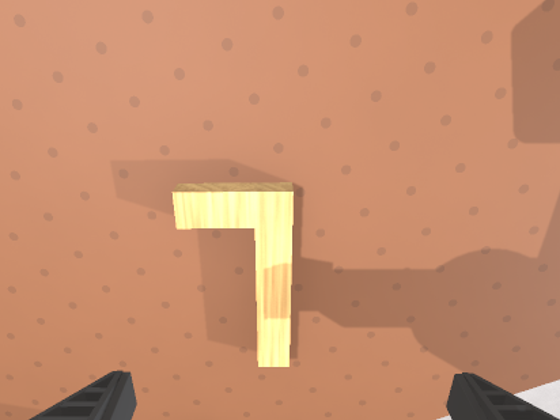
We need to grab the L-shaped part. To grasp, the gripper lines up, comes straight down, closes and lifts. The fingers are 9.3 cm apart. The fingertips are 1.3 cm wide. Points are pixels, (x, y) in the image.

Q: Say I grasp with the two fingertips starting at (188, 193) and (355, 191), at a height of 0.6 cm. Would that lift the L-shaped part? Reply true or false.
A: false
